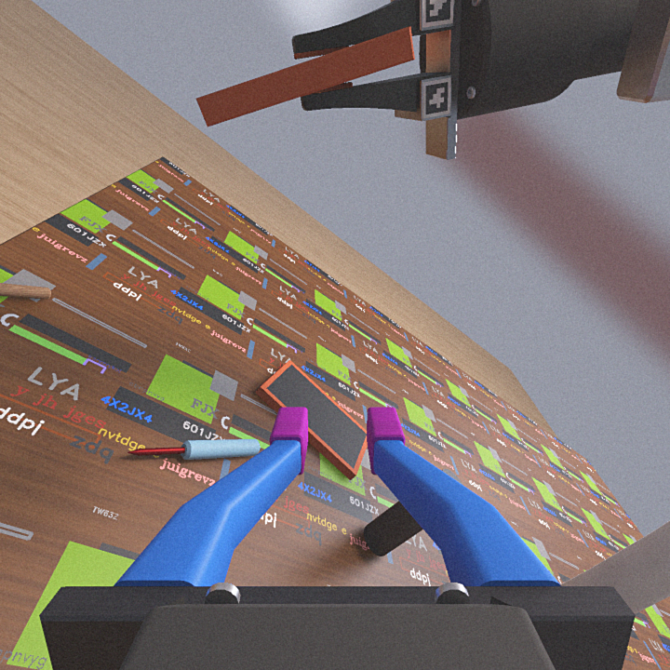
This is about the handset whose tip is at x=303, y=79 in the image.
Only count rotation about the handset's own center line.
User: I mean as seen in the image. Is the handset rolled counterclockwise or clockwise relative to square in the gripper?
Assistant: Counterclockwise
